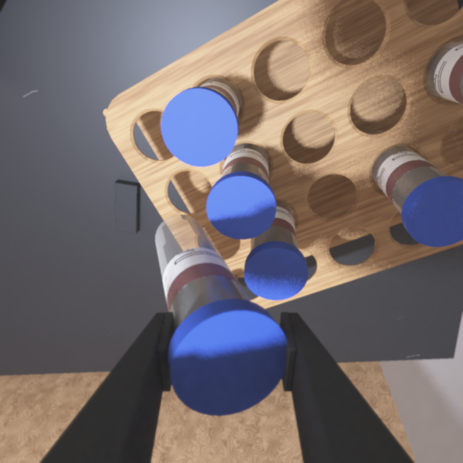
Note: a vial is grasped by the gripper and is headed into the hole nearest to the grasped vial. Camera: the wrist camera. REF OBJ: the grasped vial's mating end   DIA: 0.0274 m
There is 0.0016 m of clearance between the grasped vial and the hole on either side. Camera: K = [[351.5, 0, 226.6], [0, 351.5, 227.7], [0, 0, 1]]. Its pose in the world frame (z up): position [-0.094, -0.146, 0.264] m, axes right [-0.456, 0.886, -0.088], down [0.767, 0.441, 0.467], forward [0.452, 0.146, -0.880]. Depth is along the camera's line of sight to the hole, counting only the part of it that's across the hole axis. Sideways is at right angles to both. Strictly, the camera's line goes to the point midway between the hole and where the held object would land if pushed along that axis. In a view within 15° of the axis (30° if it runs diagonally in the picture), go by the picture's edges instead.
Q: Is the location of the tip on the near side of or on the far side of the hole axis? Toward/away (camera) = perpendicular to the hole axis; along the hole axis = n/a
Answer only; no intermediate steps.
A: Far side

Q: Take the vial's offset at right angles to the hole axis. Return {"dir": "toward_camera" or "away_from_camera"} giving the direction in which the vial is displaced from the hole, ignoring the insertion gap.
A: {"dir": "away_from_camera"}

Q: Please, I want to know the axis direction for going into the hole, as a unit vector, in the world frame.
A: [0.00, 0.00, -1.00]

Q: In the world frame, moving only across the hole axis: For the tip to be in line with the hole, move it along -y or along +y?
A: -y

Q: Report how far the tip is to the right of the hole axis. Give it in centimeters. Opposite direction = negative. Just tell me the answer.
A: 0.53

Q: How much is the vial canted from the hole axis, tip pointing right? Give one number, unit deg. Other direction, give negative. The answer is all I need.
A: -13

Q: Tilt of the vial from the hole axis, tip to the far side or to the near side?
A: Far side

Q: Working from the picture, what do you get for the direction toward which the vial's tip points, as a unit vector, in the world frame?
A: [0.31, -0.21, -0.93]
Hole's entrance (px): (189, 193)
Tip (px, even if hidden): (179, 237)
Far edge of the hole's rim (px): (181, 212)
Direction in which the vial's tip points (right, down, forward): [-0.25, -0.28, 0.93]
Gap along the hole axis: 4.31 cm
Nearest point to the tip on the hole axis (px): (175, 223)
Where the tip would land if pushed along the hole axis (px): (193, 206)
